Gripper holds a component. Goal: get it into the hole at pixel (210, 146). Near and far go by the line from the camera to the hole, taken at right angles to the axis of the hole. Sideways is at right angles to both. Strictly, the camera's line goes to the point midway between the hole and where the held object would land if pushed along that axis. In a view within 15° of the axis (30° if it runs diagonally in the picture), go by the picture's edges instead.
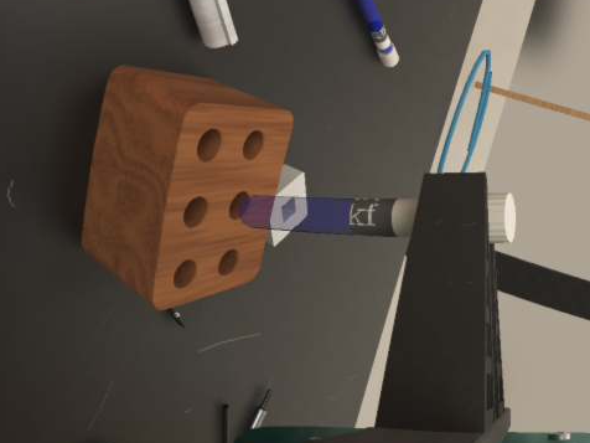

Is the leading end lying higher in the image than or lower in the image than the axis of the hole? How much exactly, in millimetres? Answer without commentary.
12 mm lower
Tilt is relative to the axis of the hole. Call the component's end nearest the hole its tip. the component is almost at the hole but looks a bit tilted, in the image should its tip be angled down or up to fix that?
its tip should be angled up.
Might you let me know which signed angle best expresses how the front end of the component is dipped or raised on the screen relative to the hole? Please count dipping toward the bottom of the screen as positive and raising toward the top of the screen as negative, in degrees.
+19°
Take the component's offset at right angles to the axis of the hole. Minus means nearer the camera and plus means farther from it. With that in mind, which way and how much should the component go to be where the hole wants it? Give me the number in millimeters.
+10 mm
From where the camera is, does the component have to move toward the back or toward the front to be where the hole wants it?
back
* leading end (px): [242, 210]
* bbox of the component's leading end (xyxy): [237, 203, 247, 218]
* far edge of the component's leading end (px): [247, 212]
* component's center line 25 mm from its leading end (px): [323, 215]
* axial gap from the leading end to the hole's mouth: 27 mm
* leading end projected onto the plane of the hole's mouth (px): [173, 171]
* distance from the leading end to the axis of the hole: 15 mm
